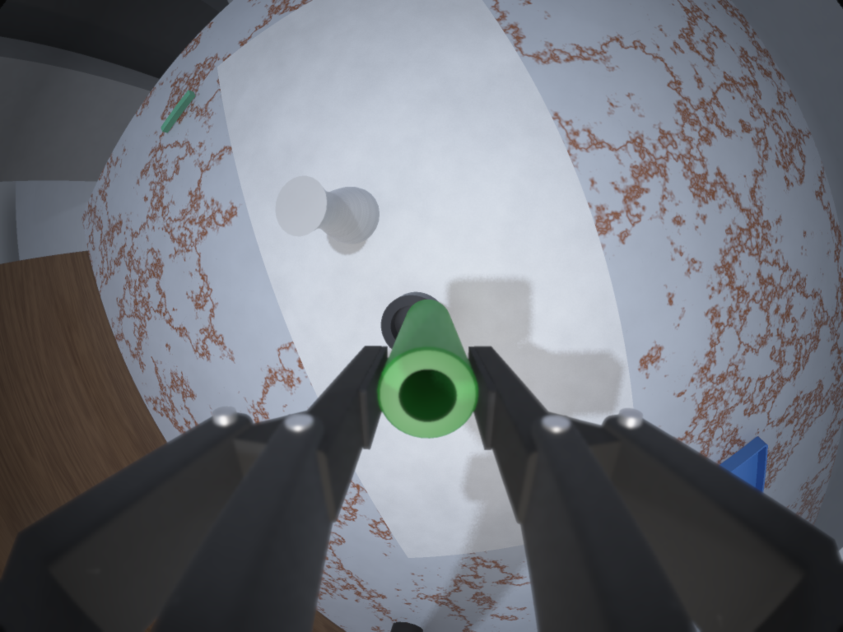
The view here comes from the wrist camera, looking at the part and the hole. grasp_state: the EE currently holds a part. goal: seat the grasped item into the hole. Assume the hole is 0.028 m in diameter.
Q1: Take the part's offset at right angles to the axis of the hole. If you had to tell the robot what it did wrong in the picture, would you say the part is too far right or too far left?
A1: I'd say it's too far right.
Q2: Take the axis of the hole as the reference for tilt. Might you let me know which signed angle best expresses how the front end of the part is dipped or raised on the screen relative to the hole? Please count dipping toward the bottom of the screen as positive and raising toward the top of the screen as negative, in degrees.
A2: +3.0°
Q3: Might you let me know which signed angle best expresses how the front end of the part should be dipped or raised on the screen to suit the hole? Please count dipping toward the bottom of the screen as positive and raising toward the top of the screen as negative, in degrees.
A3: -3.0°
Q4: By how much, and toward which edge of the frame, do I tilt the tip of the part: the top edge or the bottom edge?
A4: 3.0° toward the top edge
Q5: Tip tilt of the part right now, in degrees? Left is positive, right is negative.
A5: +10.0°
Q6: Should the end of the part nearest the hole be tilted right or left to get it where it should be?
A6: right
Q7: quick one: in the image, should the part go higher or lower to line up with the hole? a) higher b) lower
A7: b
